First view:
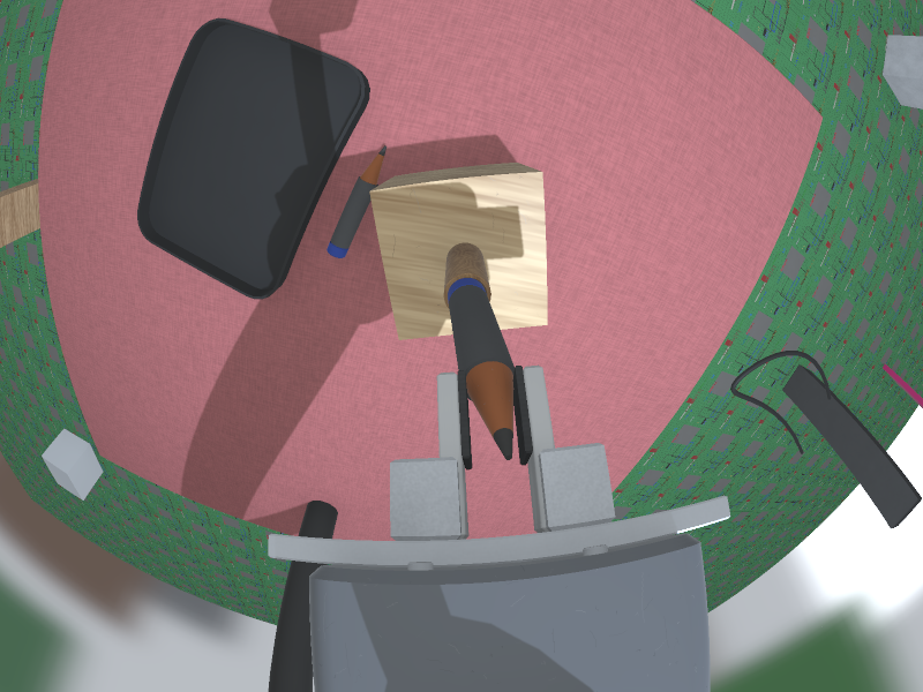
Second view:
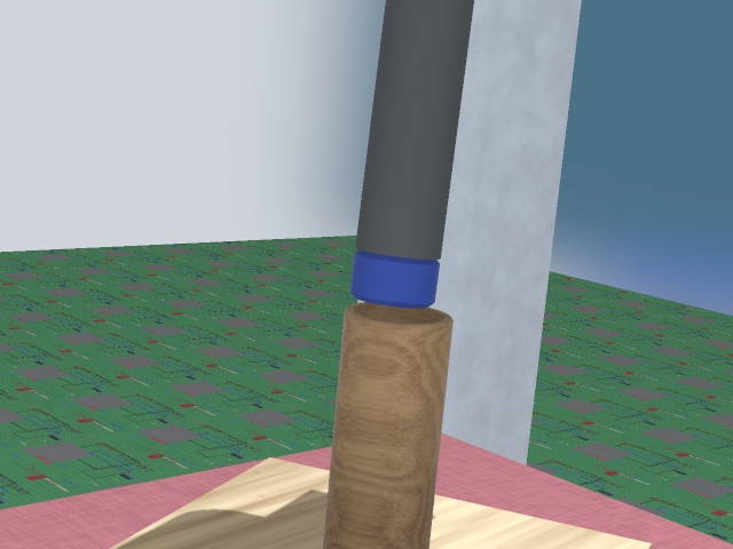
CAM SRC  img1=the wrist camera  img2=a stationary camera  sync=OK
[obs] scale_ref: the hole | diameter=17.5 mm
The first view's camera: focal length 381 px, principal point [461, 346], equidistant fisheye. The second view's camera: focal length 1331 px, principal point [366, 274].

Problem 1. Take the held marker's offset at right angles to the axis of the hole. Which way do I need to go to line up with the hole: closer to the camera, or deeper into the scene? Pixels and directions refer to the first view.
Deeper into the scene.

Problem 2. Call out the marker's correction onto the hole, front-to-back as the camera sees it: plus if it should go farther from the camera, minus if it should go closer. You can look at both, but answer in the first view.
+1.6 mm

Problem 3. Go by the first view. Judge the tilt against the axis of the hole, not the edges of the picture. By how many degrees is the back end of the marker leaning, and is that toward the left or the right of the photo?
4°, toward the right.

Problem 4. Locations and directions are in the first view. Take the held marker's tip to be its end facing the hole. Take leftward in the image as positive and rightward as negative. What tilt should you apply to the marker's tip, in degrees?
-4°

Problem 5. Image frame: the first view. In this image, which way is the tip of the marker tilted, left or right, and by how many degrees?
Left, 4 degrees
